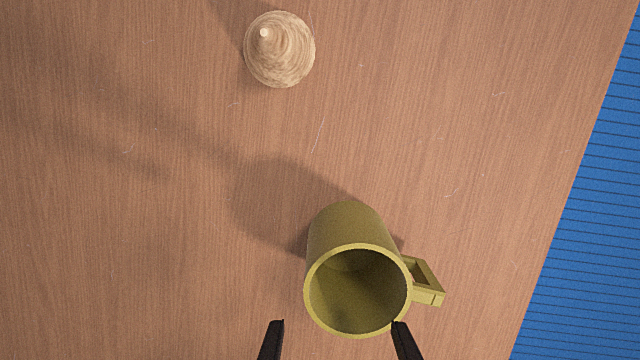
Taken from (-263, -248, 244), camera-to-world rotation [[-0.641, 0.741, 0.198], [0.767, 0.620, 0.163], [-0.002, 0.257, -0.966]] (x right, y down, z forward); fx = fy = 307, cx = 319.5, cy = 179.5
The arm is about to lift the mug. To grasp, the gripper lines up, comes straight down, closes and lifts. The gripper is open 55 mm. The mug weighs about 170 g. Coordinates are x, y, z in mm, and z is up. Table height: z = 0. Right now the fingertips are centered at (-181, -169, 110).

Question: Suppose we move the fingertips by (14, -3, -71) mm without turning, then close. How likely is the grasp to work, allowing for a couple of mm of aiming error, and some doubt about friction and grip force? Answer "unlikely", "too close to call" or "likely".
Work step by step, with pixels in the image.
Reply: Open fingertips: (280, 268) and (353, 268)
Their height above the table: 40 mm
Way in: clear.
The fingers overlap it by 39 mm from their tips.
Width at the pads: 5 mm
Once gripped, the pads press on it about 10° from head-on.
Weight: about 170 g
Center of mass: (359, 259), 38 mm horizontally from the middle of where it's gripped
The pads can hold that.
Answer: likely

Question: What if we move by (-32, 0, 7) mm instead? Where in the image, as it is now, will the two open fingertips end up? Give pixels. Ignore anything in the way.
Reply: (324, 292) and (441, 293)

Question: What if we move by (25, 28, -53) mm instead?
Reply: (302, 316) and (378, 317)

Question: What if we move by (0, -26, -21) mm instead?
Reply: (252, 273) and (348, 274)

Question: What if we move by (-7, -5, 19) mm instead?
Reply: (281, 339) and (404, 340)
